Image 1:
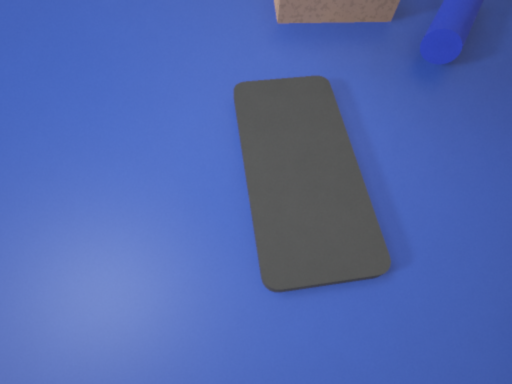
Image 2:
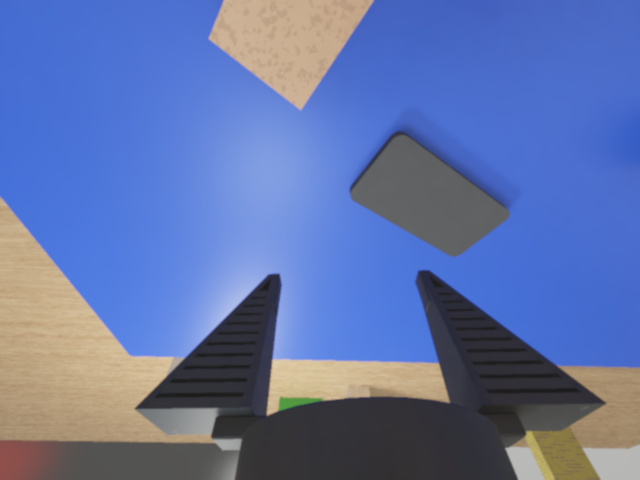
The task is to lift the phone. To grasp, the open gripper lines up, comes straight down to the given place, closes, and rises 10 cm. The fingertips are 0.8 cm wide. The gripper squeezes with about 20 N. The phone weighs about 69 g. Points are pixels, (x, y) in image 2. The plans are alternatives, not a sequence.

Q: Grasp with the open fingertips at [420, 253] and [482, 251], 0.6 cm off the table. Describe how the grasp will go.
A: It slips out as the fingers close.

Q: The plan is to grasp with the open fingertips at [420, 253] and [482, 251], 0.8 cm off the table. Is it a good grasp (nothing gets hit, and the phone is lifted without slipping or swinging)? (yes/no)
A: no

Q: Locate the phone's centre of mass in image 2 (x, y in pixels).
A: [430, 203]
